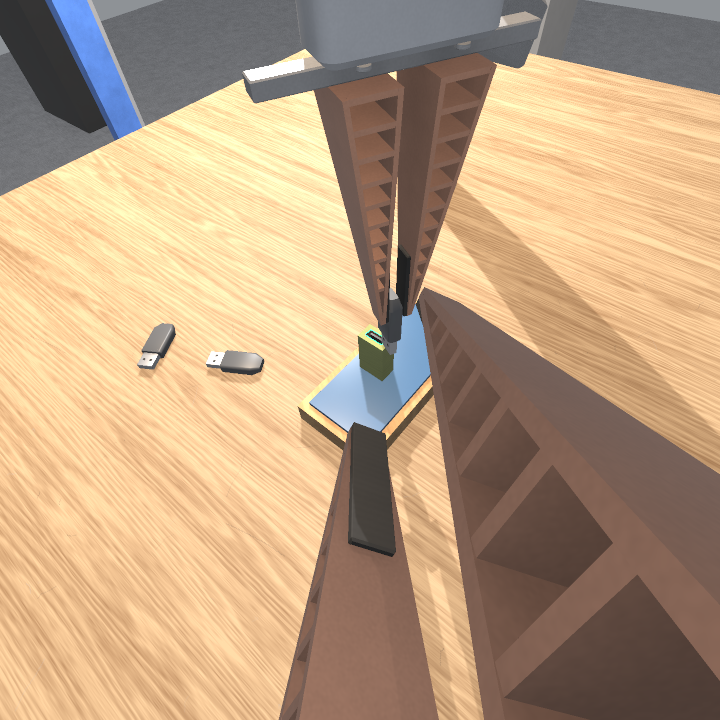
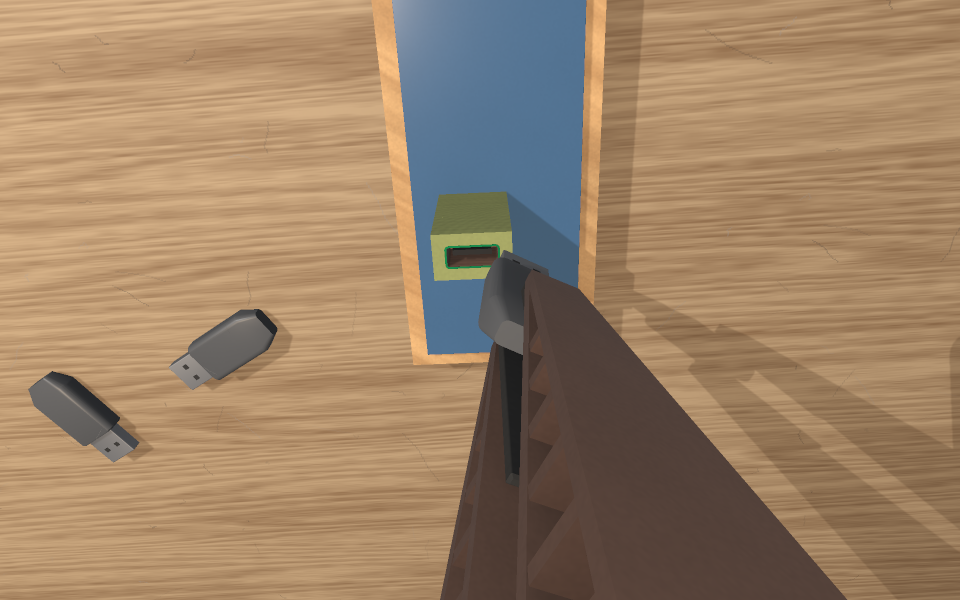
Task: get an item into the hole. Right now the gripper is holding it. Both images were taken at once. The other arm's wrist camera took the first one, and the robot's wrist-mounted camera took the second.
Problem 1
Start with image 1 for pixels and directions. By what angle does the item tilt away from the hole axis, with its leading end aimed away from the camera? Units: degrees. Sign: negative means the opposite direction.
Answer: -5.9

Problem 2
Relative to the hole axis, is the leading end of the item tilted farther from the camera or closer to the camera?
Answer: Closer

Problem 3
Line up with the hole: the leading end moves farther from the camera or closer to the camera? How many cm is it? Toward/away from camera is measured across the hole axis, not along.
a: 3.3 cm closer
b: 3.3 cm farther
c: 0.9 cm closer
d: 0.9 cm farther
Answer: d

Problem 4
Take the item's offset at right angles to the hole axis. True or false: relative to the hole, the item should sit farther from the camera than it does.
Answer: True

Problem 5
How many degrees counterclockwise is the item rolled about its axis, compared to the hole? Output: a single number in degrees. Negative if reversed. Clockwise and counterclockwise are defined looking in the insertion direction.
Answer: -26.5

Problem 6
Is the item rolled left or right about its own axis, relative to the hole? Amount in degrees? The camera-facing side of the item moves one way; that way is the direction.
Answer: Left, 26.5°
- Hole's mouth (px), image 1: (376, 337)
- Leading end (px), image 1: (388, 347)
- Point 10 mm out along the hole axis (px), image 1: (375, 326)
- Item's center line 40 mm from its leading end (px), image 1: (390, 295)
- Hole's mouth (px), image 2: (472, 256)
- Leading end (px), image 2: (522, 267)
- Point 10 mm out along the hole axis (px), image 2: (471, 273)
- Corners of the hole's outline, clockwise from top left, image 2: (446, 248), (497, 245), (498, 264), (447, 267)
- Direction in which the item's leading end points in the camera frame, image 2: [0.06, -0.37, 0.93]
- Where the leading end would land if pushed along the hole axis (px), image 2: (521, 264)
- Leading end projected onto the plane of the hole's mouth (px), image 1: (388, 349)
